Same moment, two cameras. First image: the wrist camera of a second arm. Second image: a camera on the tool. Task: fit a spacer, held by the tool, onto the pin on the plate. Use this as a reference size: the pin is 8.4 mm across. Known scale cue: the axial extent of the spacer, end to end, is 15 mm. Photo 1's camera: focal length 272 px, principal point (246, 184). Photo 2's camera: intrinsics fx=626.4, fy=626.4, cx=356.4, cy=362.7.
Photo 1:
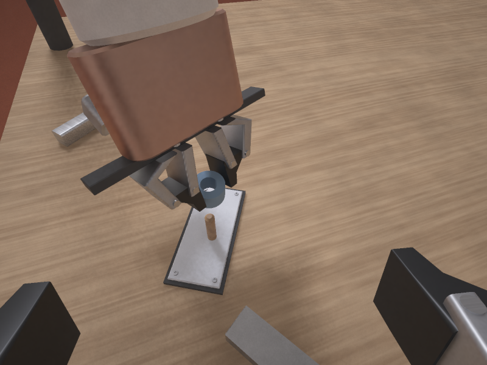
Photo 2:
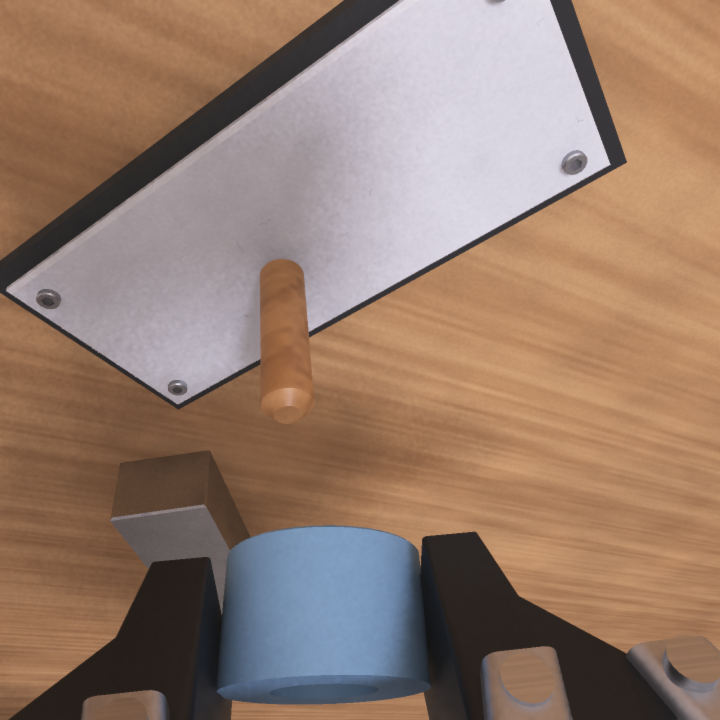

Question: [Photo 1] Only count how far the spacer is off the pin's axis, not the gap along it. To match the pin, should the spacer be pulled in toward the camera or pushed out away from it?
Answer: Pulled in
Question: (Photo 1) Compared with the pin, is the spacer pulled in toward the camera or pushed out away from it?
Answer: Pushed out
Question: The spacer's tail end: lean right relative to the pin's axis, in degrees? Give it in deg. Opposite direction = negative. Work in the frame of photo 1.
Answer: +1
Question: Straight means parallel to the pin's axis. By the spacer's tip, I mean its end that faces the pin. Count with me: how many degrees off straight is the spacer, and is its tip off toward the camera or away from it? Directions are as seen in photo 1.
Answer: 9 degrees, away from the camera.
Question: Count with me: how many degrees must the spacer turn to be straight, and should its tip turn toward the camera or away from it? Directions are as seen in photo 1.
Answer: 9 degrees, toward the camera.
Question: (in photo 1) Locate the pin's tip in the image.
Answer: (209, 216)
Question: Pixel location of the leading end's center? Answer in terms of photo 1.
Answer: (209, 194)
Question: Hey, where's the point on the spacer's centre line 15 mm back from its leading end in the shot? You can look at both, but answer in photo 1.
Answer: (208, 184)
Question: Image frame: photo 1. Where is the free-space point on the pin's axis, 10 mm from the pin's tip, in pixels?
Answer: (208, 209)
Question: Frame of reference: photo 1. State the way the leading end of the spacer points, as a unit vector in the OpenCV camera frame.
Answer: [-0.08, 0.52, 0.85]
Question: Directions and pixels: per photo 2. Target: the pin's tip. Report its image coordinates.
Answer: (288, 415)
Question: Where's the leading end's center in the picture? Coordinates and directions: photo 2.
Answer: (323, 557)
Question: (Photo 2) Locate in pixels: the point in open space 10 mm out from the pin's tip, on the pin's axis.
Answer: (290, 469)
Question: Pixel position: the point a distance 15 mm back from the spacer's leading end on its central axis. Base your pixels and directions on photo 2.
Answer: (324, 689)
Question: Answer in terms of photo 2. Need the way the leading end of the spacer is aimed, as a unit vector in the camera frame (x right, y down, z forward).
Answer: [-0.03, -0.82, 0.56]
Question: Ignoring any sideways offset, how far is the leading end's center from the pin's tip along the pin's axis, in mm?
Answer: 24.6 mm
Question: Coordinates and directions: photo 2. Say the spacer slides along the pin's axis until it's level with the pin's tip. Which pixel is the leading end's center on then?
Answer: (312, 407)
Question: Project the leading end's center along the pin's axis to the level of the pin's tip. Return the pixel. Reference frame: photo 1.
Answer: (211, 212)
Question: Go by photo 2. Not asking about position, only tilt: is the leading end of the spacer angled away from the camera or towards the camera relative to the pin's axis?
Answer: Towards
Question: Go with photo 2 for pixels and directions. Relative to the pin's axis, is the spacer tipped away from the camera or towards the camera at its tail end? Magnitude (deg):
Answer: Away, 8°
